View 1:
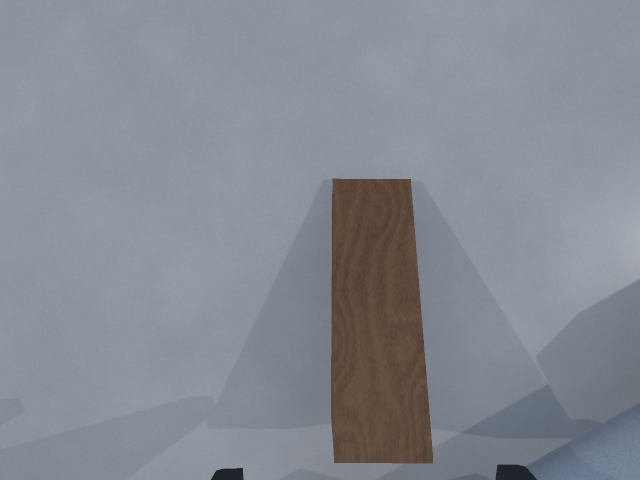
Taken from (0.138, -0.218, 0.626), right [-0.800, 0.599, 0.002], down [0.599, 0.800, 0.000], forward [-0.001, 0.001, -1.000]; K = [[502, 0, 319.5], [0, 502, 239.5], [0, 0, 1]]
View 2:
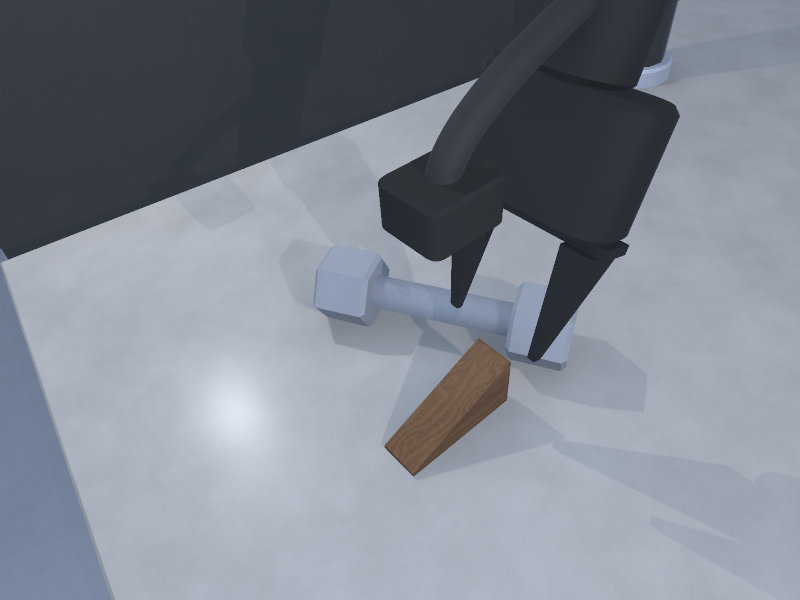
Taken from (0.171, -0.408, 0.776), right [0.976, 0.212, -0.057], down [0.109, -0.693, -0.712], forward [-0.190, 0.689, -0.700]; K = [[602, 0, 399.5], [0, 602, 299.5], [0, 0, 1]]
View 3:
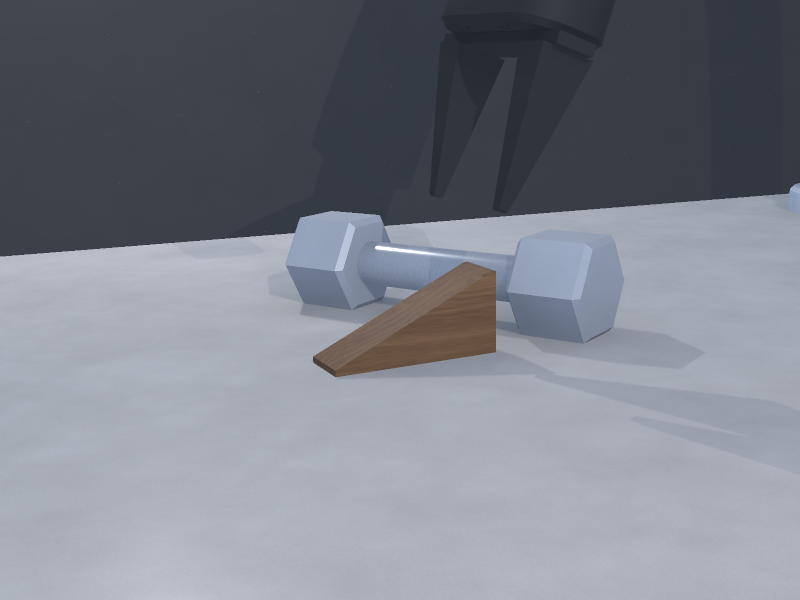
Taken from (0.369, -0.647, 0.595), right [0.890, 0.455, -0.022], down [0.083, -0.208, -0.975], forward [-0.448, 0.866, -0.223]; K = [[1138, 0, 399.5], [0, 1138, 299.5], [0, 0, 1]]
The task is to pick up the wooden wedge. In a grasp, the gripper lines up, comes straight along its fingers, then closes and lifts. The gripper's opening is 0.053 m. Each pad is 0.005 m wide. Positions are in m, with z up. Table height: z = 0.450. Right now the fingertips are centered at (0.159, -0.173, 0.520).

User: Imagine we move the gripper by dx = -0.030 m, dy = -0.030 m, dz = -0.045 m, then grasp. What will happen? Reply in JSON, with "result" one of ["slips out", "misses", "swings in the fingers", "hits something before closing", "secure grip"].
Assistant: {"result": "misses"}
